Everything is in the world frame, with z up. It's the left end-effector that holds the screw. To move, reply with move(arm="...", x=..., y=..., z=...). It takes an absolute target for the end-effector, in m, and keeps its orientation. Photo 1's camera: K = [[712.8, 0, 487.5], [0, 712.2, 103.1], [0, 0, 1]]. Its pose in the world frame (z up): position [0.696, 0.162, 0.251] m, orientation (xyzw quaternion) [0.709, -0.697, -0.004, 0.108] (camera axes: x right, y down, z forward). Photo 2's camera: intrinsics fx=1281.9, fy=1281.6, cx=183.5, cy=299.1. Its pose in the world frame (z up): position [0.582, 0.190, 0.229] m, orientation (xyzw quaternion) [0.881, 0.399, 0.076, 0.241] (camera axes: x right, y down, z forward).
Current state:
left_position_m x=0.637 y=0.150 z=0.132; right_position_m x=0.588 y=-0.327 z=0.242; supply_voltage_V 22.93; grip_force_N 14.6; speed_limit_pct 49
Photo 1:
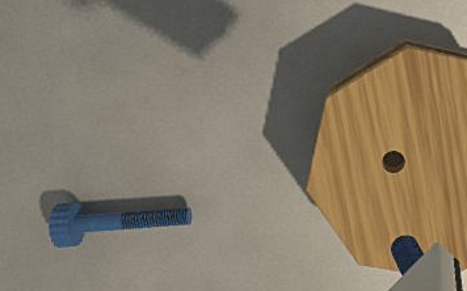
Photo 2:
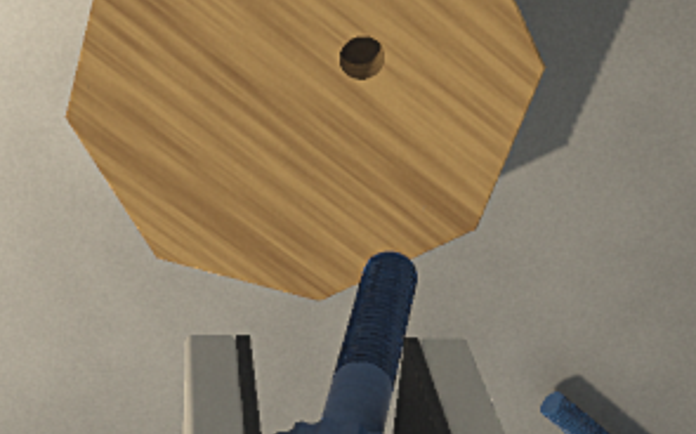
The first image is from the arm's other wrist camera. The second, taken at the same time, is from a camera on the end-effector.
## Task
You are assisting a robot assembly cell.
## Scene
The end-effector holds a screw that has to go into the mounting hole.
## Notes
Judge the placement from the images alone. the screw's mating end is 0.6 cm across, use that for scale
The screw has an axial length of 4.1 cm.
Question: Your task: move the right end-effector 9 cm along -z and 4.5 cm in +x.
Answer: move(arm="right", x=0.633, y=-0.327, z=0.152)
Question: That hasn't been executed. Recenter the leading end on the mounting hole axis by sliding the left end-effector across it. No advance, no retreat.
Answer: move(arm="left", x=0.638, y=0.151, z=0.132)
